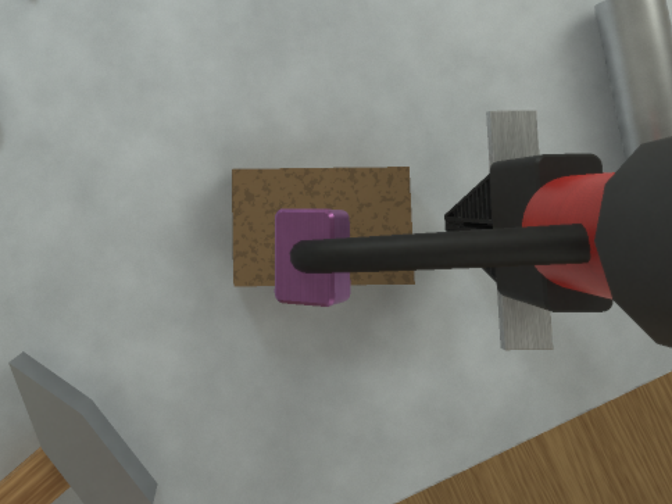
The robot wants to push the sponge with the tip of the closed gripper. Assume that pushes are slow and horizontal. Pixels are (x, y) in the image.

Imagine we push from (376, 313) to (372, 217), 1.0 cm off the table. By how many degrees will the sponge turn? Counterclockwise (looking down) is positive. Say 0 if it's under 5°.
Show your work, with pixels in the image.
In the image, it goes mostly up.
The center of mass is at (319, 225).
The push's line passes right of the center of mass.
Pushing up, right of the center of mass, turns it counterclockwise.
Answer: 34
